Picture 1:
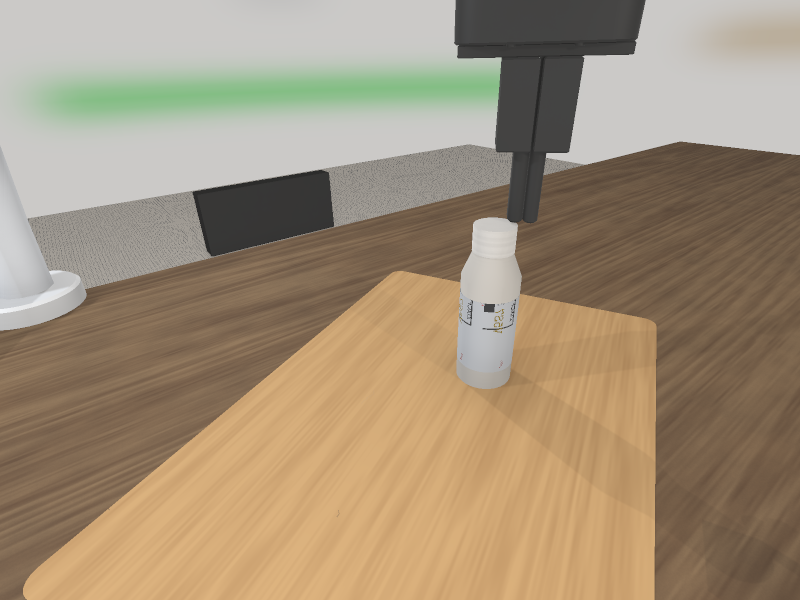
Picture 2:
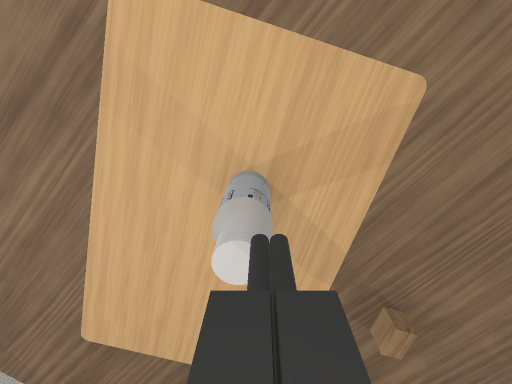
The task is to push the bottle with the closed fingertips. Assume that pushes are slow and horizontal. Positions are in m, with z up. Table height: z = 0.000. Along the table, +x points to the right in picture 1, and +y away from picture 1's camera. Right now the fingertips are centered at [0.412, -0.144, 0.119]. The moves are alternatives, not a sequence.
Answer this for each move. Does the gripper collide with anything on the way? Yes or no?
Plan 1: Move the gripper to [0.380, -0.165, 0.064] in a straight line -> Yes
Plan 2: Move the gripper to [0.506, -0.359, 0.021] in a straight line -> Yes
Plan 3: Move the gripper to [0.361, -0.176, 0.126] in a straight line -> No
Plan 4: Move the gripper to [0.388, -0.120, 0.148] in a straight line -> No
